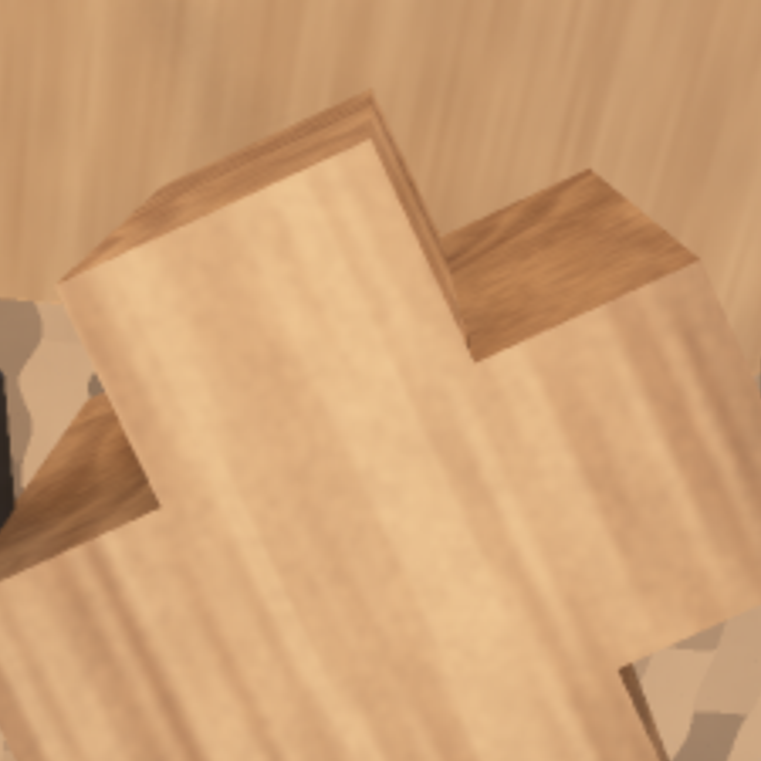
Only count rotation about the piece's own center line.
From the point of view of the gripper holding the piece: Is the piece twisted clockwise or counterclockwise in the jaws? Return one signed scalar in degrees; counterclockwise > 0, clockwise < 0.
23.4
